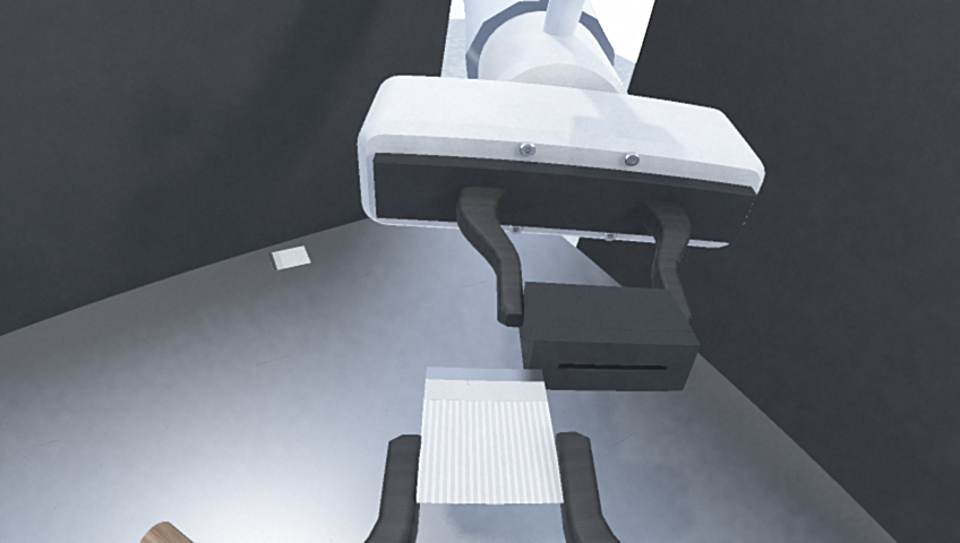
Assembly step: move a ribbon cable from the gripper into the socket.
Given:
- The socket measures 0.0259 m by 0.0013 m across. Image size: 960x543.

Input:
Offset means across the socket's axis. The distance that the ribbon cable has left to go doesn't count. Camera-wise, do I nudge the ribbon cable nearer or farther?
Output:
farther
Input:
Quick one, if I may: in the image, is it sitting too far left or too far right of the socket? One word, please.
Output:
left
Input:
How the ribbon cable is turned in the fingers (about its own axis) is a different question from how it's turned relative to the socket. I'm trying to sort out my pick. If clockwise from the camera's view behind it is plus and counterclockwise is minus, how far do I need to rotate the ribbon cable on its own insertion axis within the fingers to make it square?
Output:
-4°
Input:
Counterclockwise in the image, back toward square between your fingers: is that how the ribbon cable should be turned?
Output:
Yes
